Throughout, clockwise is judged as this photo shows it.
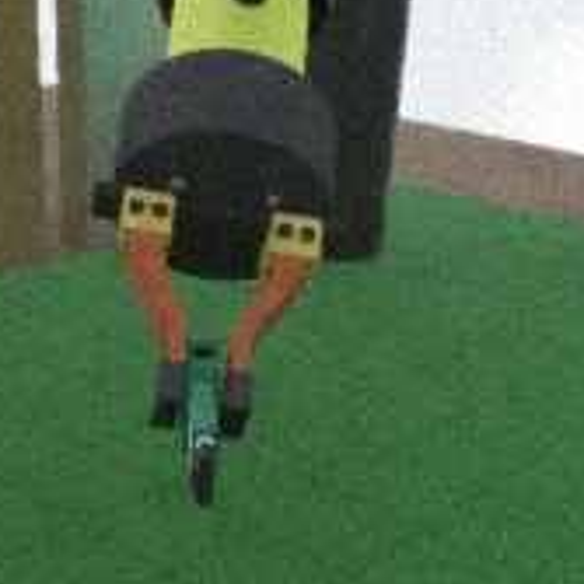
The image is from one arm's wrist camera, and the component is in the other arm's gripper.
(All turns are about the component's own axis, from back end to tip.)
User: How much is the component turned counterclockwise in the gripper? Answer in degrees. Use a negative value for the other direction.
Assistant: 7

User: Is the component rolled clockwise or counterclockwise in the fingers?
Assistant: counterclockwise

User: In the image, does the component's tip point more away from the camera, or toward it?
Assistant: toward
